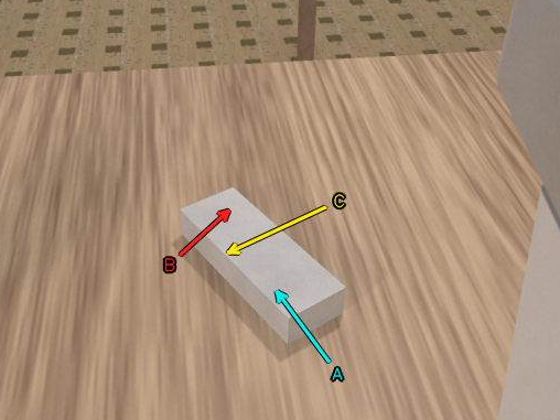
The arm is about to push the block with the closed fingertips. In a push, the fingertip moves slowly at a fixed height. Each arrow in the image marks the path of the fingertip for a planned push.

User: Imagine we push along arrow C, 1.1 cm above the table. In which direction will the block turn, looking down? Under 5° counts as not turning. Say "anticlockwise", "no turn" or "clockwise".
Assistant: anticlockwise
